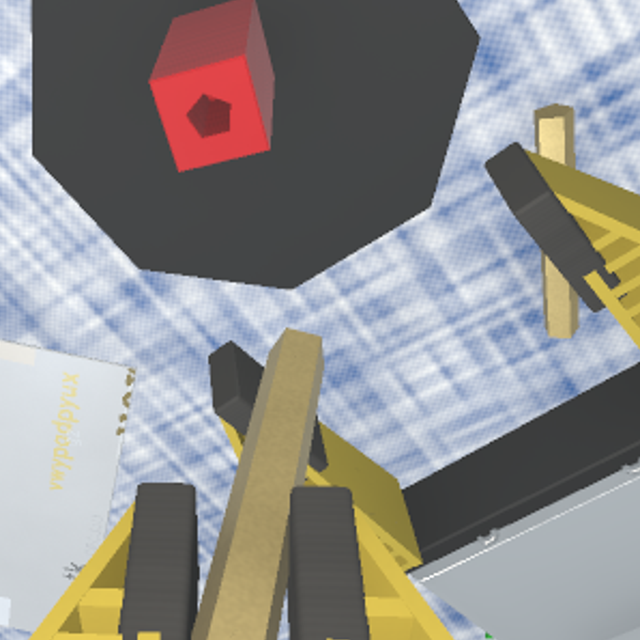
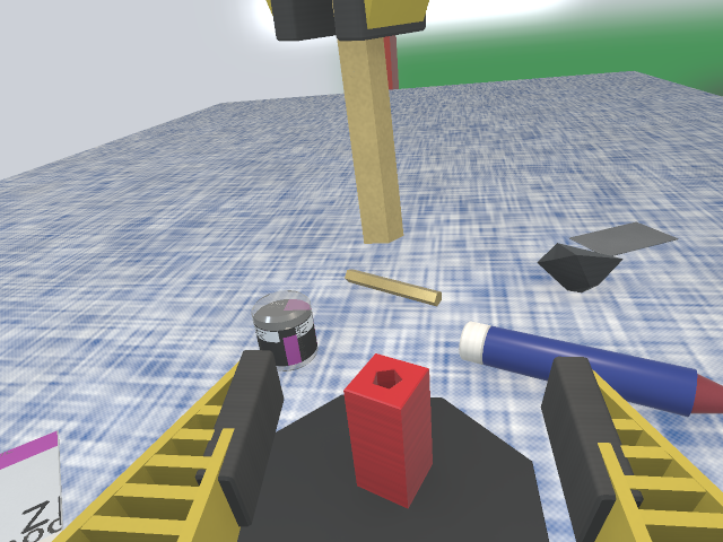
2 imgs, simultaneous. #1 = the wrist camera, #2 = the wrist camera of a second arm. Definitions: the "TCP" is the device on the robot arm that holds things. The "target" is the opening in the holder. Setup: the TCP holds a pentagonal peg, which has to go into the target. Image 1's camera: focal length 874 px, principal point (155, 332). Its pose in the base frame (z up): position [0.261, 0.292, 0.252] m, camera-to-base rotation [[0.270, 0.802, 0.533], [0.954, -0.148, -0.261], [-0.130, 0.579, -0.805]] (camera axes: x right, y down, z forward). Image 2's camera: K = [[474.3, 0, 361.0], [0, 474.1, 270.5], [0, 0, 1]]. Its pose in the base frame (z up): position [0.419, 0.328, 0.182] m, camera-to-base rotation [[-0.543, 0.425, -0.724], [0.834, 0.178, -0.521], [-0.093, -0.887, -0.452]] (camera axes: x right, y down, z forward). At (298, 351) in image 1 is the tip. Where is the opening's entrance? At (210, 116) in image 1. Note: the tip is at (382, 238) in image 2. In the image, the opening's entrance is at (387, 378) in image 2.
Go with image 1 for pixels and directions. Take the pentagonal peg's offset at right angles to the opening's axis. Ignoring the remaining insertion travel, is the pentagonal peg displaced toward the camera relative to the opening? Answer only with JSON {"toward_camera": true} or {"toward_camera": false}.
{"toward_camera": false}

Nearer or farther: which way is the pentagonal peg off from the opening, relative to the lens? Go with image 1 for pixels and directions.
Farther

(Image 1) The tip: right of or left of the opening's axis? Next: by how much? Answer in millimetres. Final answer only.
19.0 mm right

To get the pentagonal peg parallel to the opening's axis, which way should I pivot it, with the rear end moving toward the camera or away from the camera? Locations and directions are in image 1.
Away

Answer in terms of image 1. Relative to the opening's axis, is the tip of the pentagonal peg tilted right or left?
Right

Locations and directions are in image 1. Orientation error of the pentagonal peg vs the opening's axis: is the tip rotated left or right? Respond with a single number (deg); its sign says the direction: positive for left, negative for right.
-7.3

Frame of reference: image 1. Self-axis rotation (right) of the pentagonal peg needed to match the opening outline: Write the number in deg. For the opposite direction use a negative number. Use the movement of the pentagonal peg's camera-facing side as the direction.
11.2

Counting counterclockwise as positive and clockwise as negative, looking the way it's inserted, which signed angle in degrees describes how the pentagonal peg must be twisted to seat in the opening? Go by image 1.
-11.2°

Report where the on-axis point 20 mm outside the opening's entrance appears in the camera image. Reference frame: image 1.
(201, 159)

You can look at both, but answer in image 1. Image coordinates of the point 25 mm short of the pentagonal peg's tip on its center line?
(275, 453)

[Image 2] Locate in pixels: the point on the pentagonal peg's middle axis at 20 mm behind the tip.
(370, 141)

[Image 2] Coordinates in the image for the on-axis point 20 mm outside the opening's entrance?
(382, 324)

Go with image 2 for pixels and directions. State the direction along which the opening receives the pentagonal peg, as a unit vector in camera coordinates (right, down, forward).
[0.09, 0.89, 0.45]

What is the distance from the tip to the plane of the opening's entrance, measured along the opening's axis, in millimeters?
57.1

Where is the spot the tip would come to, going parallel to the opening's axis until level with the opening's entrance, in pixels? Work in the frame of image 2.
(397, 435)

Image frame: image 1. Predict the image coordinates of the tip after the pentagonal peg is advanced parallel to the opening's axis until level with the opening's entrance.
(298, 186)
